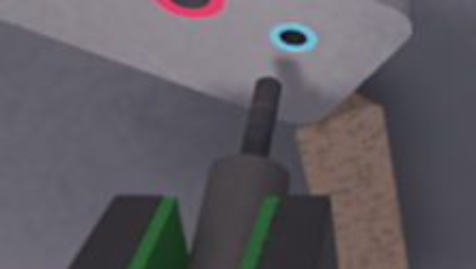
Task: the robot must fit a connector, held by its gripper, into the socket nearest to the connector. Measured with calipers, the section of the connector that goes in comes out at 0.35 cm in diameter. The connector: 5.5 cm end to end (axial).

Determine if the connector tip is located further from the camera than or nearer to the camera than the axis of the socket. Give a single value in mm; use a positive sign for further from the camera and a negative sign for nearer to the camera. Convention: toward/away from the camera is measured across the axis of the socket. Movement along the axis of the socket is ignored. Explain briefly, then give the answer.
Tip at [269, 81], socket at [293, 37]
Gap along the axis ≈ 6.7 mm
Pushed straight in, it lands at [277, 40]
Its miss has a component of 6.0 px further from the camera
Scale that way ≈ 4.4 px/mm
Offset = 6.0 / 4.4 = 1.4 mm
Final answer: 1.4
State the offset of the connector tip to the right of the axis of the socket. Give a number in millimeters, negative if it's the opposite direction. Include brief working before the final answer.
Tip at [269, 81], socket at [293, 37]
Gap along the axis ≈ 6.7 mm
Pushed straight in, it lands at [277, 40]
Its miss has a component of 14.8 px to the left
Scale that way ≈ 7.62 px/mm
Offset = 14.8 / 7.62 = 1.9 mm
Final answer: -1.9
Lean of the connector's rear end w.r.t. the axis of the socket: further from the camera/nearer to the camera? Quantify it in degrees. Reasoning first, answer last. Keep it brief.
If it were straight, the connector would be seen about 56° from end-on
It's seen about 56° from end-on
Its rear end leans 56 - 56 = 0°
Final answer: 0°
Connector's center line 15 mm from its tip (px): [249, 182]
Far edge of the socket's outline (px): [291, 45]
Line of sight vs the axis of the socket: 54°
